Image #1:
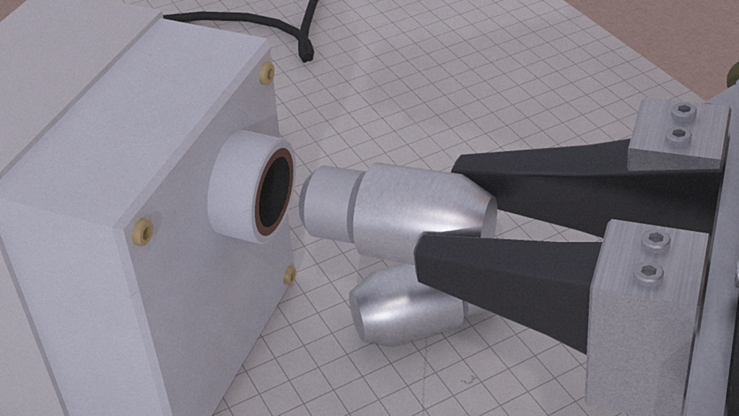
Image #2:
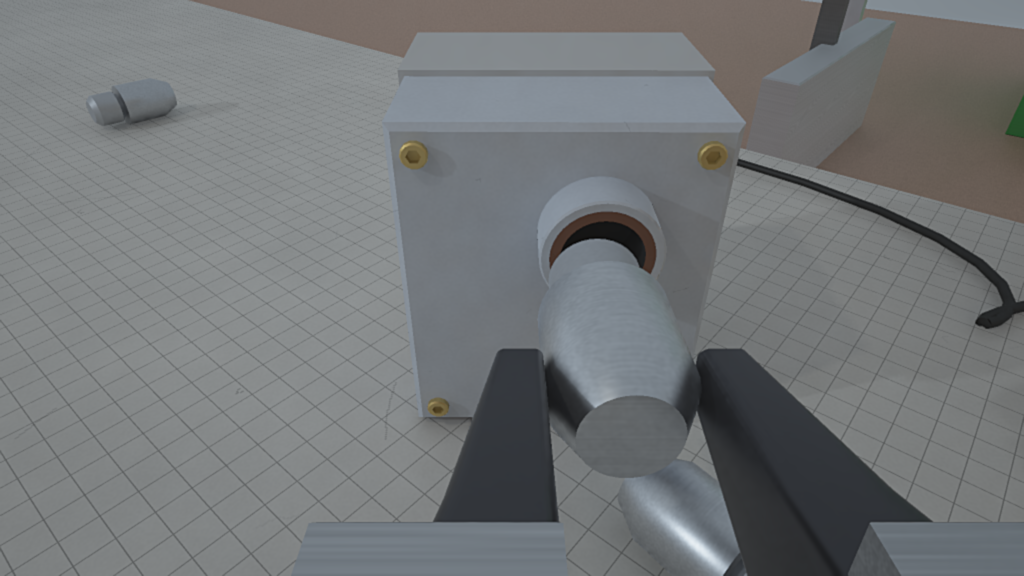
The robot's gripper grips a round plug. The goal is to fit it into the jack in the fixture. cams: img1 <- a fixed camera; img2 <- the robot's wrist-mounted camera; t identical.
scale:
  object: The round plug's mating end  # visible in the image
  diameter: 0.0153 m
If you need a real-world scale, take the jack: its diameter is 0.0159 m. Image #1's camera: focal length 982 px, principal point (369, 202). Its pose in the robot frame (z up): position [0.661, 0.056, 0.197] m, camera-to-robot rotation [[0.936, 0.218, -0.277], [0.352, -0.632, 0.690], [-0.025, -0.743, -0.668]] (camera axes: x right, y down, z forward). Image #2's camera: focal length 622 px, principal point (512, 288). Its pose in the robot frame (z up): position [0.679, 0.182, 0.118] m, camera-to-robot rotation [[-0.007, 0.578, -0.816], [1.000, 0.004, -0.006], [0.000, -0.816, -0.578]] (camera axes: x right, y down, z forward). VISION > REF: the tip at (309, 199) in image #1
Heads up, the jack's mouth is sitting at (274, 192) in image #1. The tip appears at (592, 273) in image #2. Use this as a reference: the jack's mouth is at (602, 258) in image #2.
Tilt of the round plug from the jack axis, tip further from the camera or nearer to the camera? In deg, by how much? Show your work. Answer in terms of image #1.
If it were straight, the round plug would be seen about 70° from end-on
It's seen about 67° from end-on
Its back end leans 70 - 67 = 3° nearer to the camera, so its tip points further from the camera
So: 3° further

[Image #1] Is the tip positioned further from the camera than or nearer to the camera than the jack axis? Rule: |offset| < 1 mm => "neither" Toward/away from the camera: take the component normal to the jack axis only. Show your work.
Image #1: tip at (309, 199), jack at (274, 192)
Image #2: tip at (592, 273), jack at (602, 258)
Let g be the gap along the axis, d the offset away from image #1's camera, and s the offset downward in image #1
s ≈ -0.2 mm
In image #1 it looks 7.5 mm out along the axis: 0.93 g + 0.37 d = 7.5
In image #2 it looks -2.1 mm across the axis (right is positive): 0.51 d - 0.86 s = -2.1
Solving: g = 9.8 mm, d = -4.5 mm
So: nearer

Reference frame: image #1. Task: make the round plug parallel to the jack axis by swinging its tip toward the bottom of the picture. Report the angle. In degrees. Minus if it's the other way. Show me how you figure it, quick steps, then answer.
Tip at (309, 199)
30 mm back along its center line: (445, 221)
If it were straight, that would be at (445, 231)
The difference has a component of 10.2 px toward the top of the picture
At about 4.95 px/mm, that's 10.2 / 4.95 = 2.1 mm
Its back end leans asin(2.1 / 30) = 4° that way, so its tip points toward the bottom of the picture
So: -4
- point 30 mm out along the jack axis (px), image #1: (404, 222)
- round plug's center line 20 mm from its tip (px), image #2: (608, 342)
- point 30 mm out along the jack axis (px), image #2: (625, 370)
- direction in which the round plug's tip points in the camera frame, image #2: [0.00, -0.50, 0.86]
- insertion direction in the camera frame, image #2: [0.01, -0.58, 0.82]
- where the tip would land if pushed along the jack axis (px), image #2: (587, 243)
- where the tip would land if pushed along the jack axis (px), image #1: (267, 189)

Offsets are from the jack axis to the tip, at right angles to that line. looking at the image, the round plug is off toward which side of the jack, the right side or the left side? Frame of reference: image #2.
the left side

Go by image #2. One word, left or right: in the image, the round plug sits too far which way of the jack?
left

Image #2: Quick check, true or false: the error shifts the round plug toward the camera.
True

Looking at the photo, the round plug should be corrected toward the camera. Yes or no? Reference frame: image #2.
No
